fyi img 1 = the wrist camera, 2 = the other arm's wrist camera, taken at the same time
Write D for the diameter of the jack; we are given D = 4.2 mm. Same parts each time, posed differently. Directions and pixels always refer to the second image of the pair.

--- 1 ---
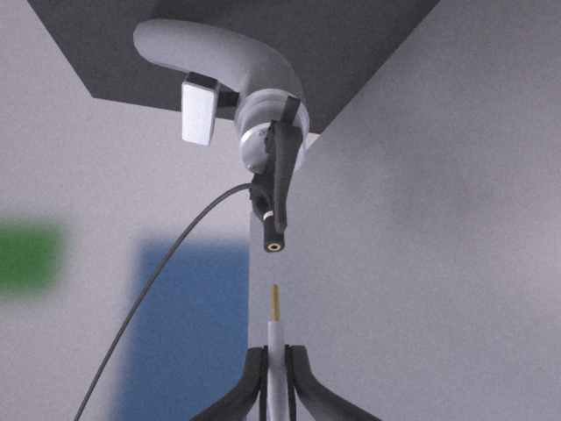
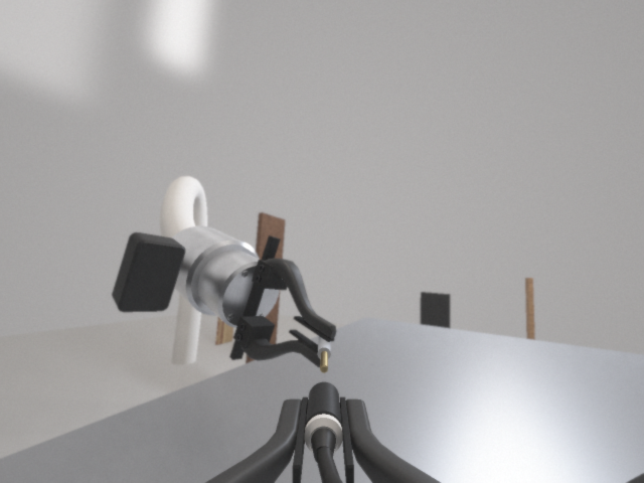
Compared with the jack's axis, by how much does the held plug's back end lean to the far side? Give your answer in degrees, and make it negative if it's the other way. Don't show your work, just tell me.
0.0
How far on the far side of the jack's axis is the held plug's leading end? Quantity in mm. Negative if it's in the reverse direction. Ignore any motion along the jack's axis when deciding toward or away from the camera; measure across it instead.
0.0
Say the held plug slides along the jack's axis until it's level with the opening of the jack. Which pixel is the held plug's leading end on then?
(323, 396)

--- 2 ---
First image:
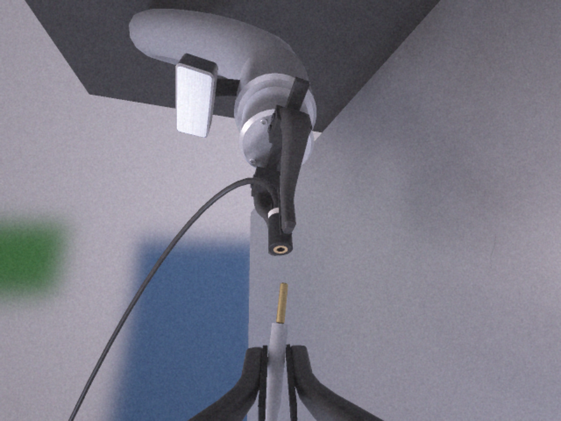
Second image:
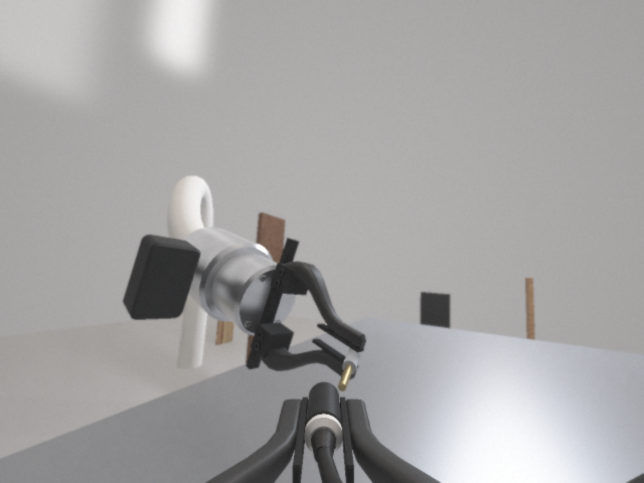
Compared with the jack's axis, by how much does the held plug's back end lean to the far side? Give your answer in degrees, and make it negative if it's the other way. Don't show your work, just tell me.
-3.1
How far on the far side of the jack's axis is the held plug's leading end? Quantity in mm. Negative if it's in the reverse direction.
4.4
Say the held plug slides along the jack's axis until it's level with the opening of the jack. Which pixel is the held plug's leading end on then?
(343, 406)

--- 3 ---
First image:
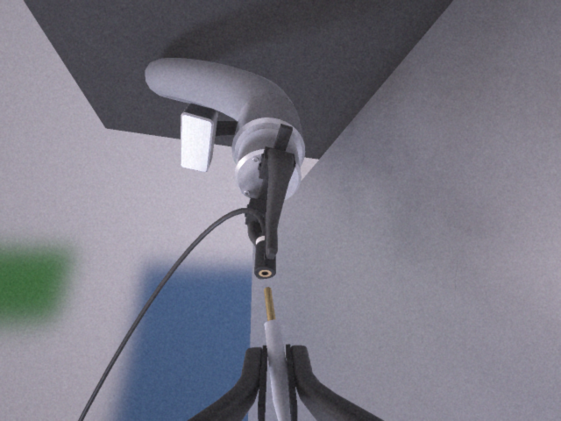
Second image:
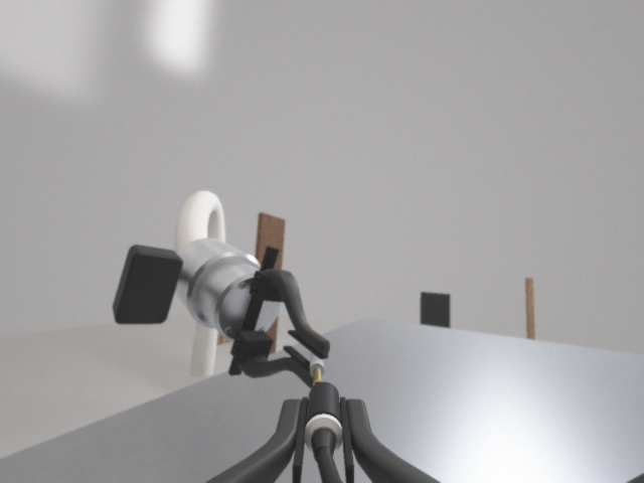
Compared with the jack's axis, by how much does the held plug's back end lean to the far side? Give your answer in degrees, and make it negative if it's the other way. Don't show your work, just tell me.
7.8
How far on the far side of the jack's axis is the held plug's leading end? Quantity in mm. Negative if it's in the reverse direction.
0.8
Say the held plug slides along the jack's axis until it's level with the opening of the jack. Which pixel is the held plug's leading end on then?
(316, 398)

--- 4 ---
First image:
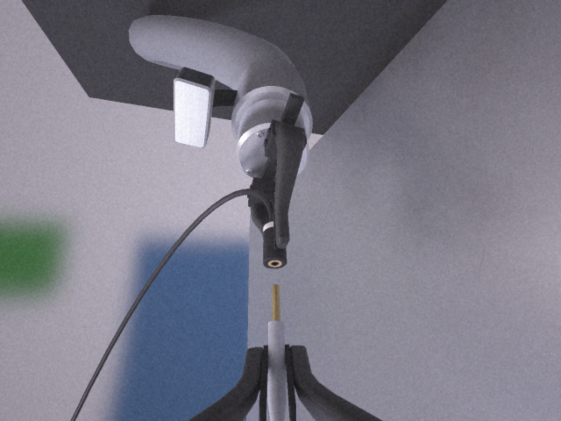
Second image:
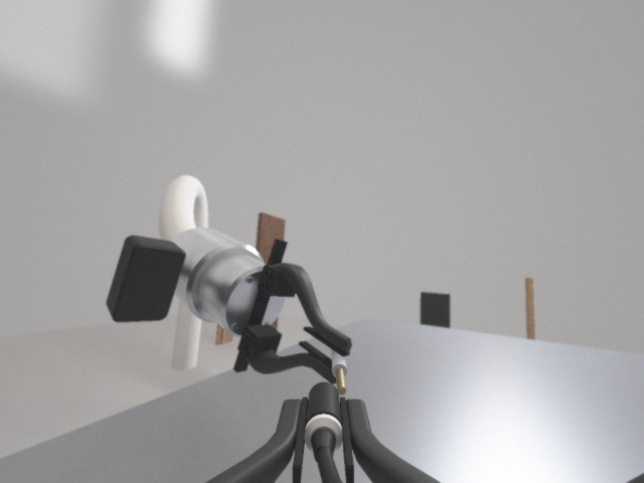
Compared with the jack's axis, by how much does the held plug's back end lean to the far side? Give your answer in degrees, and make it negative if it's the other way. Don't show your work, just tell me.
-0.6
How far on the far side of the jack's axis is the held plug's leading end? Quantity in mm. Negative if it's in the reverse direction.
3.0
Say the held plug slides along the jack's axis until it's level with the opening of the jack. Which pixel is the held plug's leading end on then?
(342, 403)
